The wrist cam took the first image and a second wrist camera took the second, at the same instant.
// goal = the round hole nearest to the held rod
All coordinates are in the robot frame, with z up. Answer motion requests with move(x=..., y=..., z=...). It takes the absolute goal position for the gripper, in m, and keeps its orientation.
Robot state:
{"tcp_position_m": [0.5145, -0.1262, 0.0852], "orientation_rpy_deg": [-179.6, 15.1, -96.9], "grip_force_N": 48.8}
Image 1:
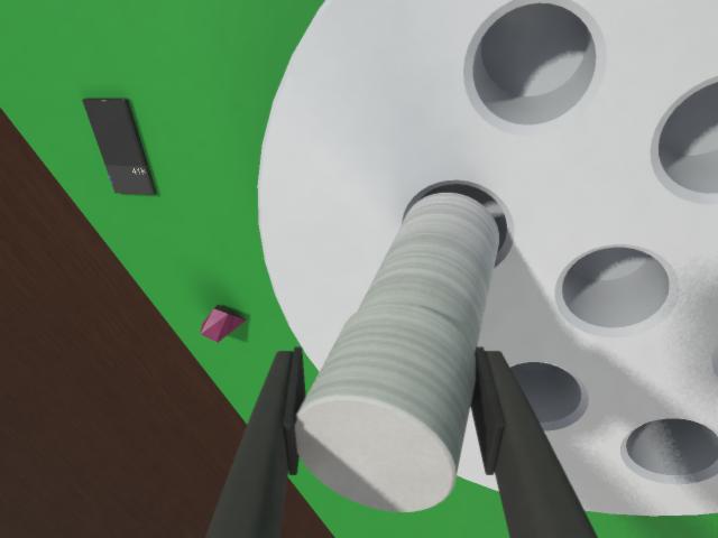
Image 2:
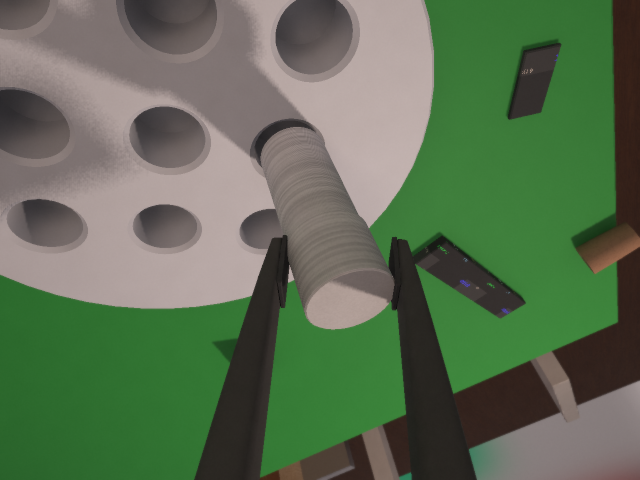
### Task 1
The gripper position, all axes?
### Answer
[0.5145, -0.1262, 0.0852]

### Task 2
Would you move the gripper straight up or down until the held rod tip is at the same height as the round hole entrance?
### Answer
move(x=0.5145, y=-0.1262, z=0.0822)
